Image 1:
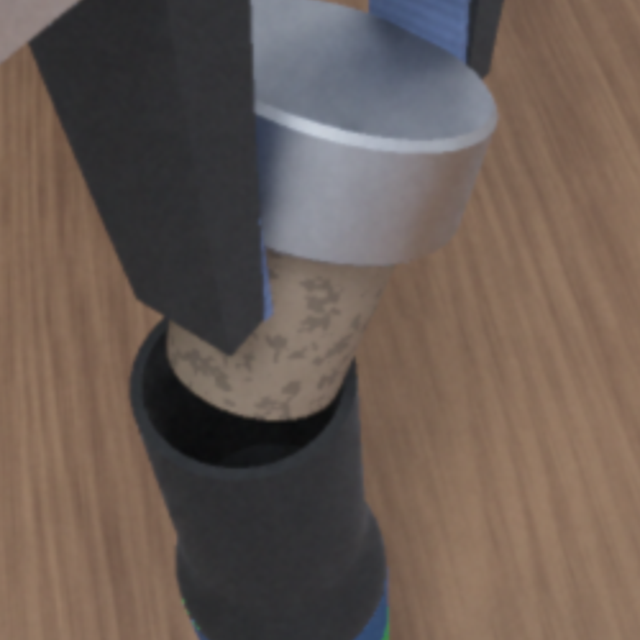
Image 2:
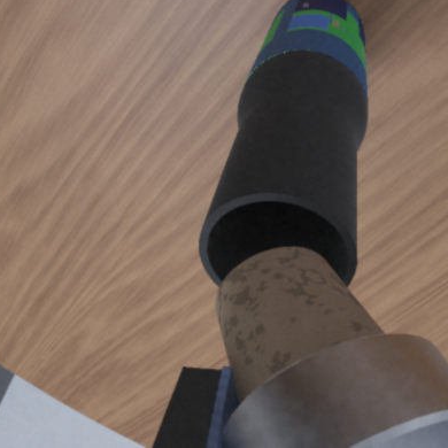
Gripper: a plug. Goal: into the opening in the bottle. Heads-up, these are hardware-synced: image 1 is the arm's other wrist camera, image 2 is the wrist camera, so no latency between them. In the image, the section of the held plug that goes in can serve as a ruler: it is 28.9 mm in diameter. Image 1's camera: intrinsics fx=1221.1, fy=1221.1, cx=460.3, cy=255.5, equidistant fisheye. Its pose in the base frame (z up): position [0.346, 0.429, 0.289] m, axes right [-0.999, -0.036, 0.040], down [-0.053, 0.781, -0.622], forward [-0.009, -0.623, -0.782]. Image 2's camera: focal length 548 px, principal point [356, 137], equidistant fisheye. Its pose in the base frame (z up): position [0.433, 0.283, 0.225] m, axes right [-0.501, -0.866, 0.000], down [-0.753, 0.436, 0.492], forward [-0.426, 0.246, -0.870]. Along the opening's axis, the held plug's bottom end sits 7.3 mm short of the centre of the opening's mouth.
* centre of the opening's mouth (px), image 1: [242, 378]
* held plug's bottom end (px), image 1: [254, 360]
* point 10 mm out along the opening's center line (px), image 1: [234, 338]
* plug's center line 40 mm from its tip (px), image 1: [327, 106]
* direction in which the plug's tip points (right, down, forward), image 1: [-0.31, 0.82, 0.48]
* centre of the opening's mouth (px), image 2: [277, 258]
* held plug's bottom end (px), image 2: [274, 293]
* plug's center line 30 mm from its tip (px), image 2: [335, 412]
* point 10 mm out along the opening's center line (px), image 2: [271, 292]
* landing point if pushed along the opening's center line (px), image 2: [278, 269]
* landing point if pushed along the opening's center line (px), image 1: [259, 388]

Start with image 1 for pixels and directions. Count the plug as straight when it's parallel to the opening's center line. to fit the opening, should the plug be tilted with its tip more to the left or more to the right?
right

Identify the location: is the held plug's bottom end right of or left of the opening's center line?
right

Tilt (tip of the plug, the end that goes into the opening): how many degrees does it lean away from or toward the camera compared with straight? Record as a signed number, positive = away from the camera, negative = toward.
-16°

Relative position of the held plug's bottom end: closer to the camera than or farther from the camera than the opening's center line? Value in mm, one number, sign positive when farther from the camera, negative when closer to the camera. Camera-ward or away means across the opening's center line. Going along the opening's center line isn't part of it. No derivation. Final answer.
-2

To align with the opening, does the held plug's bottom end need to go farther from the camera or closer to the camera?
farther

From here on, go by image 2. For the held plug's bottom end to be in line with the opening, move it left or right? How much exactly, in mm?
left, 1 mm

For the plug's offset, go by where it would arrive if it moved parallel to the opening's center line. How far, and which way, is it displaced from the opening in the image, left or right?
1 mm right
